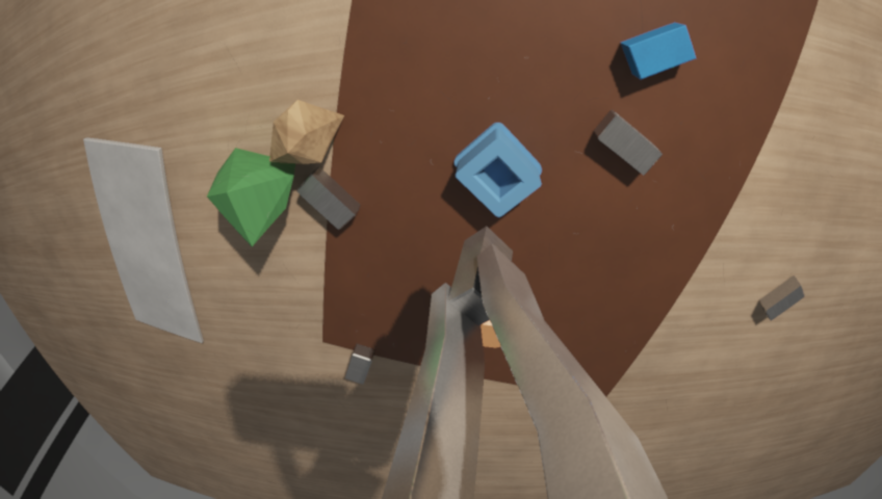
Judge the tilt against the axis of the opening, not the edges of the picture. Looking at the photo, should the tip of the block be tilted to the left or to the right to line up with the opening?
To the left.
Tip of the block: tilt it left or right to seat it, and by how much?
Left by 7°
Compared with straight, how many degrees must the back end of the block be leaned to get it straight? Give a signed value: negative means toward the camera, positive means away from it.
-6°
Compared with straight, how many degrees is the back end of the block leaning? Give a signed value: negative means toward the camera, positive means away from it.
+6°
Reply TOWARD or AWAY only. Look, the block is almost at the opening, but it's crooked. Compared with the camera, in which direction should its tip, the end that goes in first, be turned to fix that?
AWAY
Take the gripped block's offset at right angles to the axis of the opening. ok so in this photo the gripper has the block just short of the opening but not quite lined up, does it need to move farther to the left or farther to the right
farther to the right
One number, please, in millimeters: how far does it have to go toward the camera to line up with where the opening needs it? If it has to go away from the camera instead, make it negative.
+4 mm
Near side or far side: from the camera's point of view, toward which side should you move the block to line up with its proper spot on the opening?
Near side
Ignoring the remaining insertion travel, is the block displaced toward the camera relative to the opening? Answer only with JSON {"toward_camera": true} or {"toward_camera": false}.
{"toward_camera": false}
